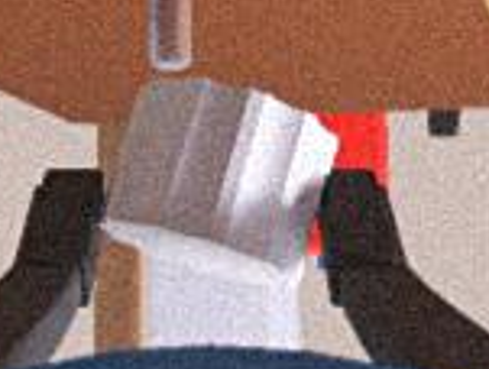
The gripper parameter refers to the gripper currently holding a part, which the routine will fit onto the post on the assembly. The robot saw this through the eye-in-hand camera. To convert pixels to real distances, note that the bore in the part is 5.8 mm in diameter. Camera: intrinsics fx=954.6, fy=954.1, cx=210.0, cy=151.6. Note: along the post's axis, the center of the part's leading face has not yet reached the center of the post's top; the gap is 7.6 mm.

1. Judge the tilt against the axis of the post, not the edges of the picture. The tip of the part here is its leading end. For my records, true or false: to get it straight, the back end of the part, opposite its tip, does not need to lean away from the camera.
False

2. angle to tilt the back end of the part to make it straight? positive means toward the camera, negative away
-7°

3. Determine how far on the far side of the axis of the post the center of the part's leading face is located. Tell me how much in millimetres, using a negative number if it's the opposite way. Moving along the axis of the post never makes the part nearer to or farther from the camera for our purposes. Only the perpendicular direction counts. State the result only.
-2.0

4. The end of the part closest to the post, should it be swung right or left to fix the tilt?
It should be swung left.
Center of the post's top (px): (171, 66)
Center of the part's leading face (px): (237, 119)
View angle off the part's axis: 73 deg
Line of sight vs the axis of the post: 77 deg
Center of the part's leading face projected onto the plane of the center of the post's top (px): (237, 62)
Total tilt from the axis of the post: 18 deg
